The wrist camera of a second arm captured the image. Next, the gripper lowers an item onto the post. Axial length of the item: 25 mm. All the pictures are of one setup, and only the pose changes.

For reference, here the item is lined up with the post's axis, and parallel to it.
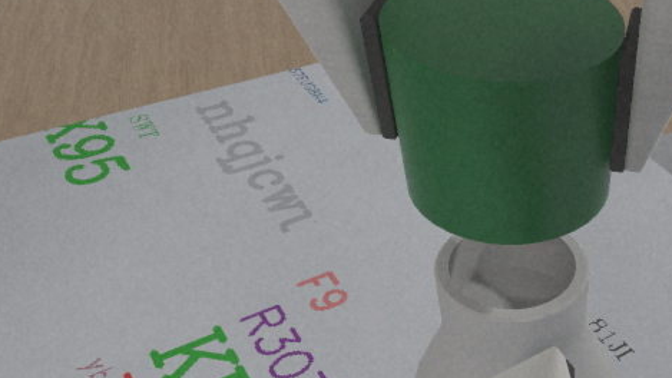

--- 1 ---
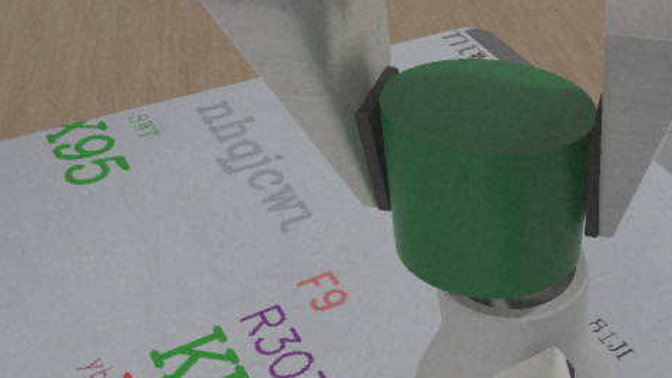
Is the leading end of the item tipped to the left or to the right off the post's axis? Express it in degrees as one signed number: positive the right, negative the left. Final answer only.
-3.3
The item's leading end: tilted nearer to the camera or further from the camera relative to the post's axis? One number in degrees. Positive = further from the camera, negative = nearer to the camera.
-5.6
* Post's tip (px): [512, 263]
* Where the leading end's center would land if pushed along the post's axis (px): [491, 260]

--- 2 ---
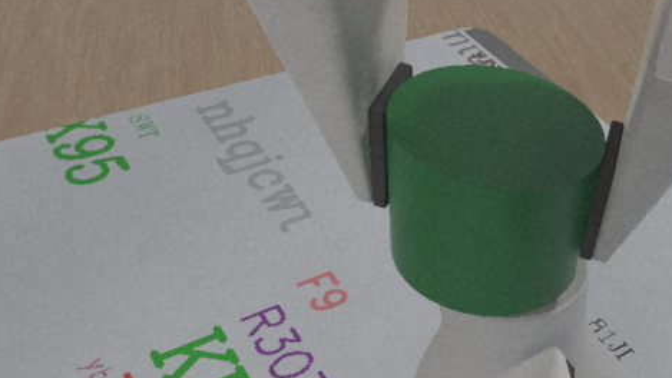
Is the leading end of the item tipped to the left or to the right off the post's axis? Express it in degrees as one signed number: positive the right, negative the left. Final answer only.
-7.8
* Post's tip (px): [512, 263]
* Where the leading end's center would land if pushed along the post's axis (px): [487, 264]

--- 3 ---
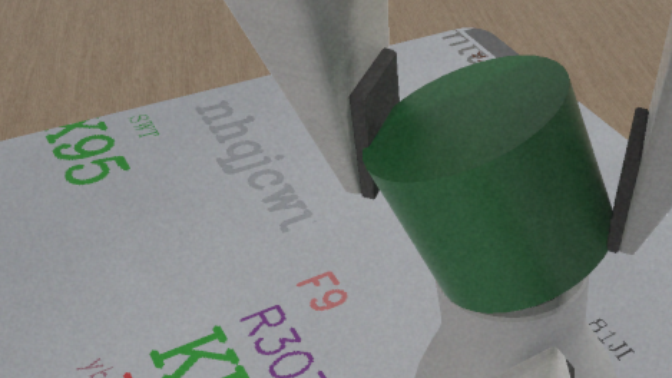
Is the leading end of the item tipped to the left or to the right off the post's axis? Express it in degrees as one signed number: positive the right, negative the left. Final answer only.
20.1
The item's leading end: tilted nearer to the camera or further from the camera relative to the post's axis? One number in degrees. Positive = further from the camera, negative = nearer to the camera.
-4.0
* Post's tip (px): [512, 263]
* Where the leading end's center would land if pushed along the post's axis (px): [526, 274]

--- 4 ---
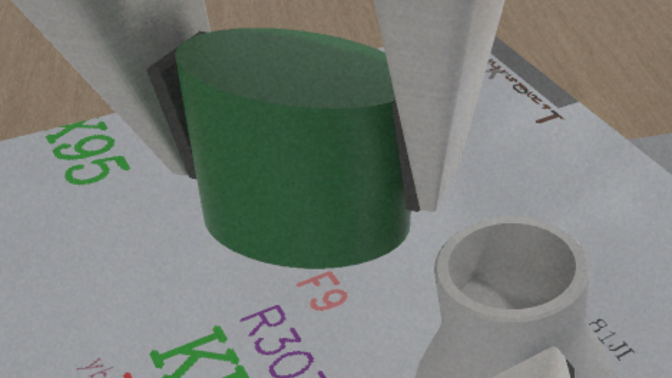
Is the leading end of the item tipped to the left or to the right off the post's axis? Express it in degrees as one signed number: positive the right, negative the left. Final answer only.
-10.5
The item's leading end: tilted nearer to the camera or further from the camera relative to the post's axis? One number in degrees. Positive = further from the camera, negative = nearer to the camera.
-8.9
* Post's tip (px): [512, 263]
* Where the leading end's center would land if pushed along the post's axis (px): [322, 250]

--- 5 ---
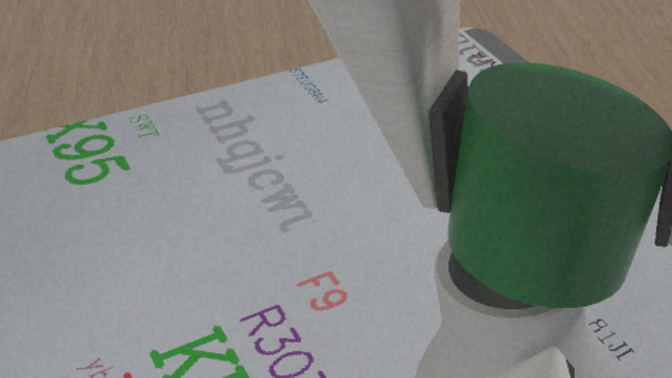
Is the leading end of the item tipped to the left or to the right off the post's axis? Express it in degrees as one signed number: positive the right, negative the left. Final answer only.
-12.1
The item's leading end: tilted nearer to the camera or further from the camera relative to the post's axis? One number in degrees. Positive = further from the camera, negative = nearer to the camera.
-4.6
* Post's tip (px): [512, 263]
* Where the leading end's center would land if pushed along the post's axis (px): [539, 266]

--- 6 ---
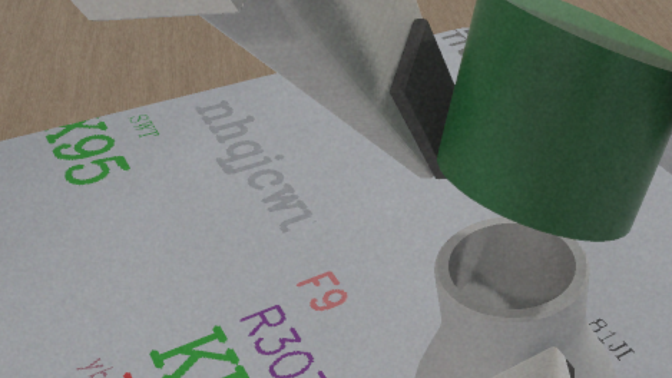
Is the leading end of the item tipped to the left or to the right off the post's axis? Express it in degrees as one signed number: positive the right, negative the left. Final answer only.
-18.2
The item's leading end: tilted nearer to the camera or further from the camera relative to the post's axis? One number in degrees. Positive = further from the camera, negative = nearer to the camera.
-16.2
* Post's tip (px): [512, 263]
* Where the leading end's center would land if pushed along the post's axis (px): [537, 274]

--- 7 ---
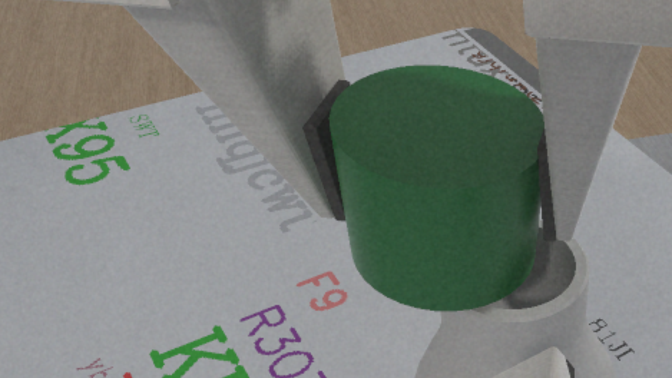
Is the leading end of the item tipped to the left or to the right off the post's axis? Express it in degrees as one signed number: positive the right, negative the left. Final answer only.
-4.5
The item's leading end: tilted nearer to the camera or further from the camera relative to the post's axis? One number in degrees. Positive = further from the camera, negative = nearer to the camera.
1.6
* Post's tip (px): [512, 263]
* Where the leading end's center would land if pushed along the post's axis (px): [446, 252]
